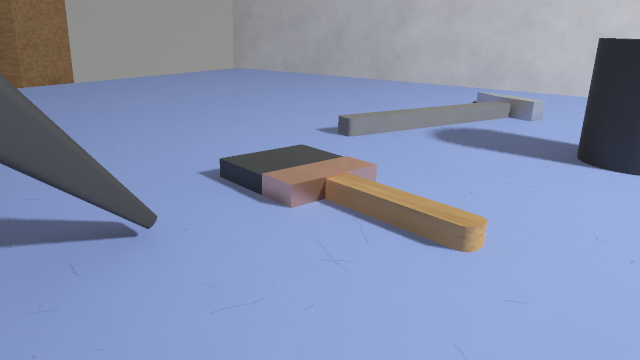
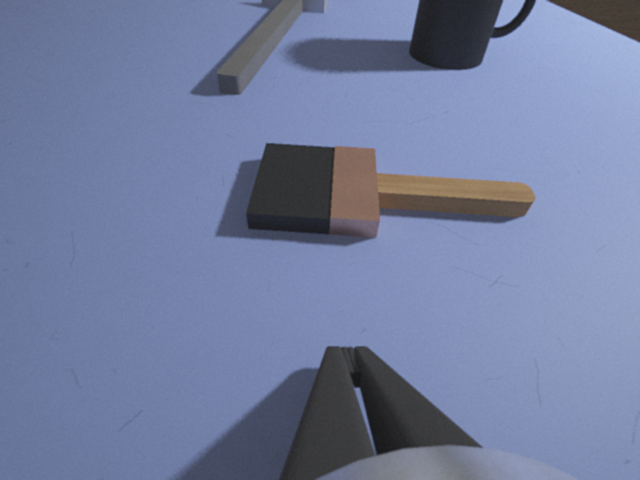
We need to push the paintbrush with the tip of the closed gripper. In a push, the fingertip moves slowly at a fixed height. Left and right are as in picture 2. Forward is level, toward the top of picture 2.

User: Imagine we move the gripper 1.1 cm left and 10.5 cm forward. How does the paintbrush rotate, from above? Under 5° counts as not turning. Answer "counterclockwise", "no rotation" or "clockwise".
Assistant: clockwise
